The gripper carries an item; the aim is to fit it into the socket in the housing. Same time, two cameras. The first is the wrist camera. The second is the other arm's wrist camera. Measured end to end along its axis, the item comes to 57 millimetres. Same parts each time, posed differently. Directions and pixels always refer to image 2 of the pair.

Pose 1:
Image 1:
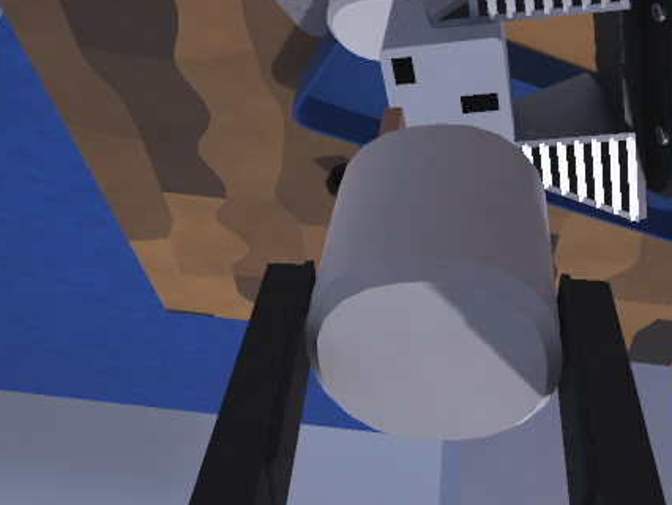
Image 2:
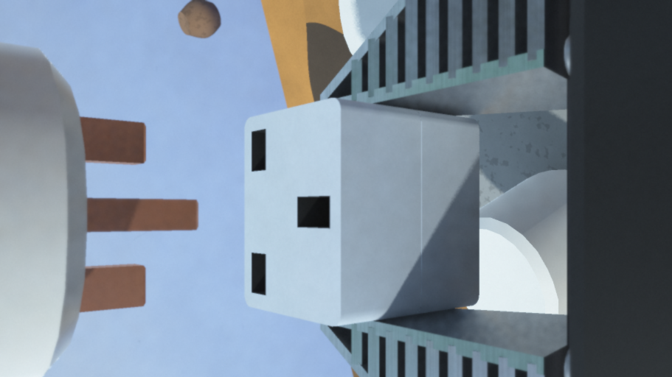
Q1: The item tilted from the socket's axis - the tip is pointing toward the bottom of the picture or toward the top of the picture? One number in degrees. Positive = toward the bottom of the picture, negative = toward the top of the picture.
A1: 0
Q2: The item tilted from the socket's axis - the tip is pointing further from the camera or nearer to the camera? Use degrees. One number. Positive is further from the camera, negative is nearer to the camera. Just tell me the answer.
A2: 0
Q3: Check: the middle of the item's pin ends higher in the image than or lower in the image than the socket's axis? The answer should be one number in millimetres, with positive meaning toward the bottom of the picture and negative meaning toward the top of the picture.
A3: 0
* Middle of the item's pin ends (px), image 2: (165, 214)
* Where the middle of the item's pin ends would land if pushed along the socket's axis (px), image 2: (287, 214)
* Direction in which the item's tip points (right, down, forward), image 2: [0.76, 0.00, 0.64]

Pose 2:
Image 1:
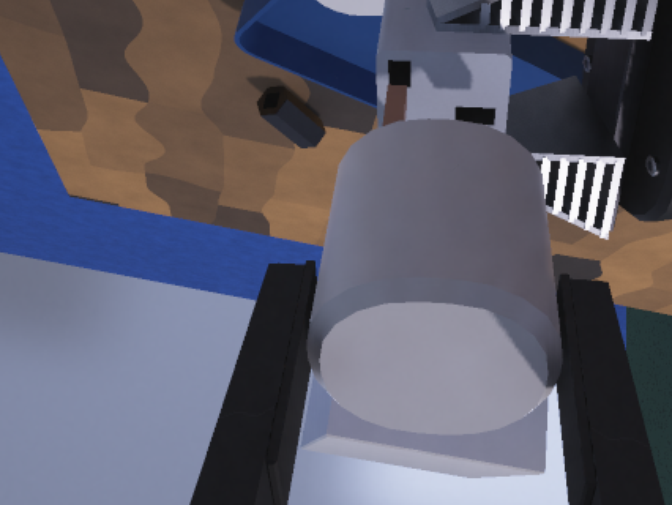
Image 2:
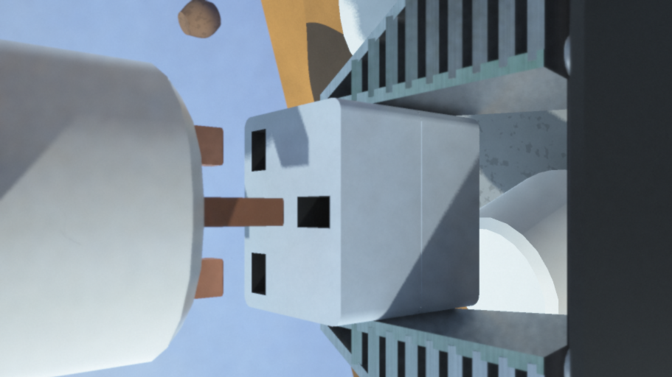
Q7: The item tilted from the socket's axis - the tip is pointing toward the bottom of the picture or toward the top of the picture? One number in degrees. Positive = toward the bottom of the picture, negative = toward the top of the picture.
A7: 0
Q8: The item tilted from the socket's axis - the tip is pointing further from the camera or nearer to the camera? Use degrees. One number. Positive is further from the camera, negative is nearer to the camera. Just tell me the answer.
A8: 0
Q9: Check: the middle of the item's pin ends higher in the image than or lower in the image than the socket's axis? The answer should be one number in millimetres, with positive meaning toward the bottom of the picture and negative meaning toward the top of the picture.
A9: 0
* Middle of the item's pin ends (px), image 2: (246, 212)
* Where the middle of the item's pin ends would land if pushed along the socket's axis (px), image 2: (287, 212)
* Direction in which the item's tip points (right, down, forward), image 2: [0.76, 0.00, 0.65]
